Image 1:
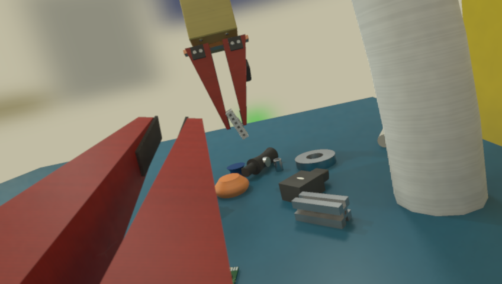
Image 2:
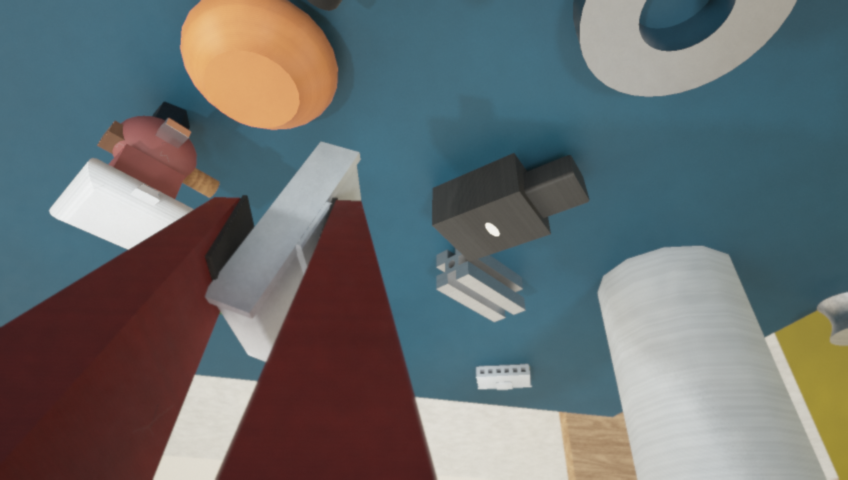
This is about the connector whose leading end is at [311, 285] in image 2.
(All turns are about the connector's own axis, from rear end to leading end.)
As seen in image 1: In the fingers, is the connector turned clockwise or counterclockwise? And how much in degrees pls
Counterclockwise, 20°
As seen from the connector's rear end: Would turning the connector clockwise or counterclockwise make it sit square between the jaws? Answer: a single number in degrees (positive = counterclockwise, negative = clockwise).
20
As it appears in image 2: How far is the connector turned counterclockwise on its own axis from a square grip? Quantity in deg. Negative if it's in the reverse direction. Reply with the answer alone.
-20
